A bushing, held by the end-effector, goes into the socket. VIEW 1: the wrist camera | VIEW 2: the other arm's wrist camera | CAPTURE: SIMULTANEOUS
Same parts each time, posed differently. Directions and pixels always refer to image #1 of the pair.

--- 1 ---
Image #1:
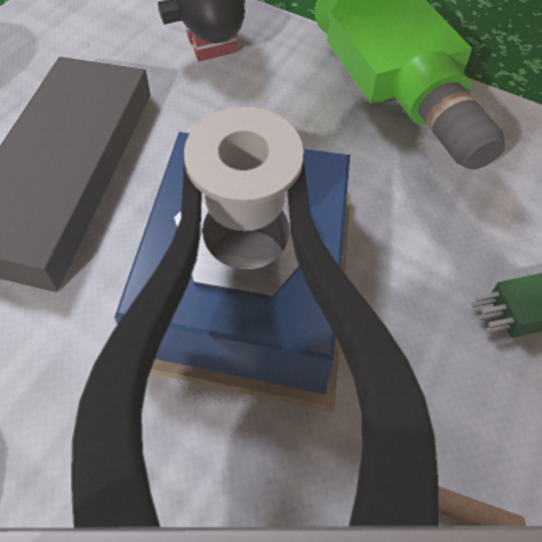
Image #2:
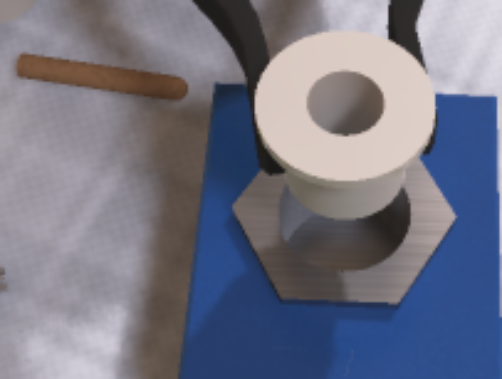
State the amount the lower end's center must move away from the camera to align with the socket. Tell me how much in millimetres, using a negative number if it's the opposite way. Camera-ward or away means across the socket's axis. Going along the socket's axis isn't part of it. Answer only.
0.0
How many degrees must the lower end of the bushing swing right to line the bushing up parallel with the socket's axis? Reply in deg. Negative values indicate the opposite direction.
0
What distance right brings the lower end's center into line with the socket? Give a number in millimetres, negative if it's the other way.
0.0
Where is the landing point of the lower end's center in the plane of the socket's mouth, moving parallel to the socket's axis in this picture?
[245, 229]
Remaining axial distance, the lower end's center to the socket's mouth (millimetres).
14.1 mm

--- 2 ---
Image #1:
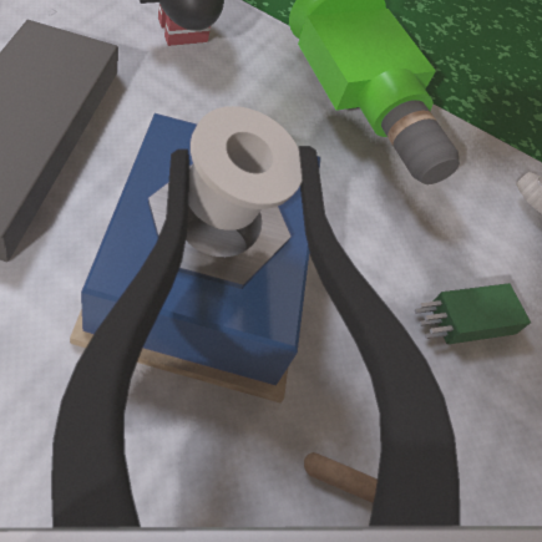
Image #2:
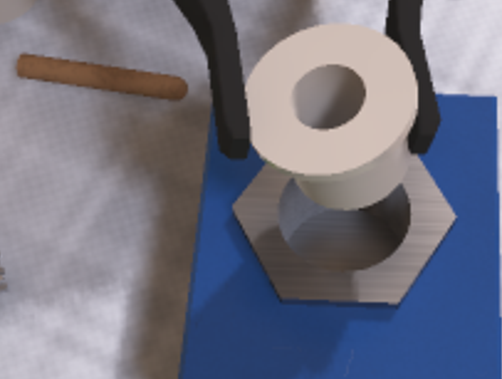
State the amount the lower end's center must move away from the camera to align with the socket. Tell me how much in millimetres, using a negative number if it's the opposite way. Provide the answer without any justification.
2.4
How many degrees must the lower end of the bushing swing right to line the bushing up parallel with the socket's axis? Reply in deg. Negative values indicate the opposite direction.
12
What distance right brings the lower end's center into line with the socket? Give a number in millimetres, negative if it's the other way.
0.8
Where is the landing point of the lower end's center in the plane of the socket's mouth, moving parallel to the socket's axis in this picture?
[214, 224]
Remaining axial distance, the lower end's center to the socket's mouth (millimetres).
13.1 mm

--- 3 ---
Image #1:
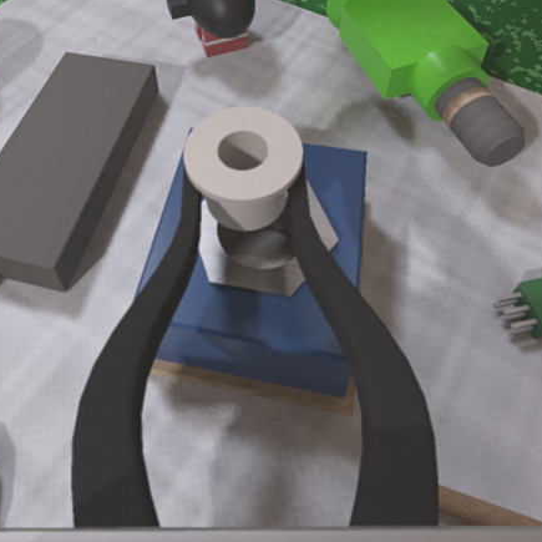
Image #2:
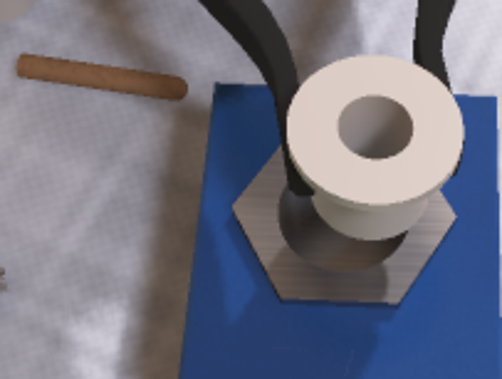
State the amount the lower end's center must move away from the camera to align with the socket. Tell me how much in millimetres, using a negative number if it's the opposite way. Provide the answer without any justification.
-1.9
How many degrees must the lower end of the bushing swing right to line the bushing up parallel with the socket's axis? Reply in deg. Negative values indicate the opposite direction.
-1
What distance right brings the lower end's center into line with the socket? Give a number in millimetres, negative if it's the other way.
3.6
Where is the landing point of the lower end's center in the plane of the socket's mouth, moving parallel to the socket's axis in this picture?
[246, 220]
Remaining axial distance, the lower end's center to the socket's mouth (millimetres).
10.3 mm

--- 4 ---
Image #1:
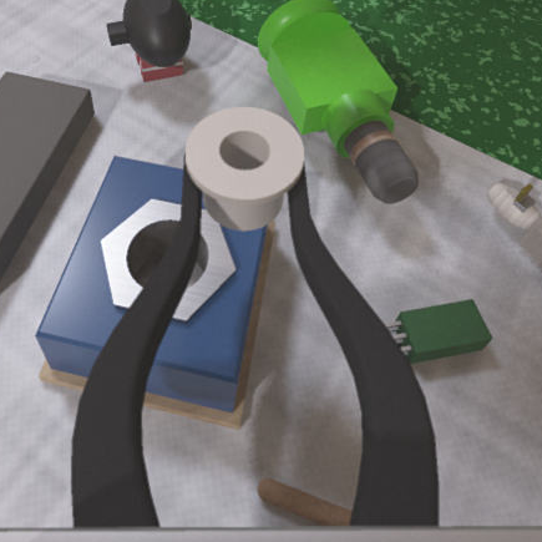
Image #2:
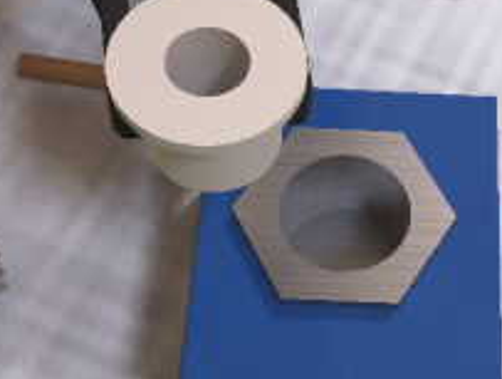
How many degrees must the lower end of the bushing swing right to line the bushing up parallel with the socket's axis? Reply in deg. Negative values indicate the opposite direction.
-2
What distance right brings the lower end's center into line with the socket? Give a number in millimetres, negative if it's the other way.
-18.0
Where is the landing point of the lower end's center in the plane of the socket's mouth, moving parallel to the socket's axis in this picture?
[236, 255]
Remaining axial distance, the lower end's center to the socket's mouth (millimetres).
27.1 mm
